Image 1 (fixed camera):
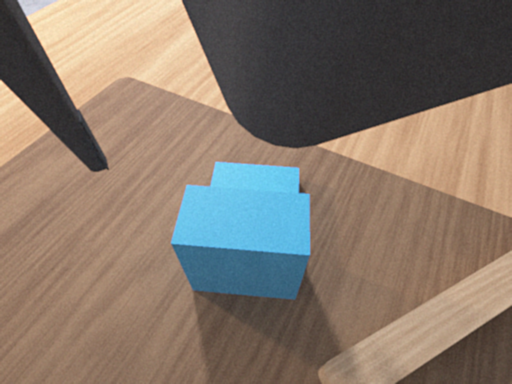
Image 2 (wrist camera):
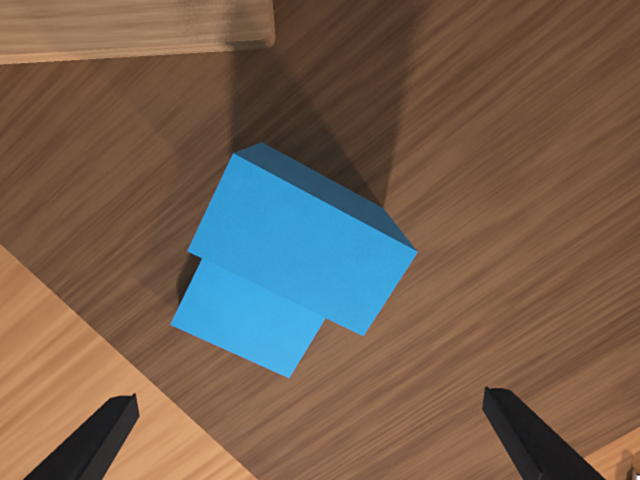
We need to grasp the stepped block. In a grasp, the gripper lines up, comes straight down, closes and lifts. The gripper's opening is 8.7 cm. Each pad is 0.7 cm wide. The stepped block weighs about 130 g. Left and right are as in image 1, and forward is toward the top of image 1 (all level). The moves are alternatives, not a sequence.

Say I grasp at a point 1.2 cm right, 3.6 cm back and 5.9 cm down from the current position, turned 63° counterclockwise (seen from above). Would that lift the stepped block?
Yes

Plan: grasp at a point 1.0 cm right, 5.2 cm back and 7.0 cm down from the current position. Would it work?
No.

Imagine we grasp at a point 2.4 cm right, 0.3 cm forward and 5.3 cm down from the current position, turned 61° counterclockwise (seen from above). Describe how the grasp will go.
A finger hits the stepped block on the way in.

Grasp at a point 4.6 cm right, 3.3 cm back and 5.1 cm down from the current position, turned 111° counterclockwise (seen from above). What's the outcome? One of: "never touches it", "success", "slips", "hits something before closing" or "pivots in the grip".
slips
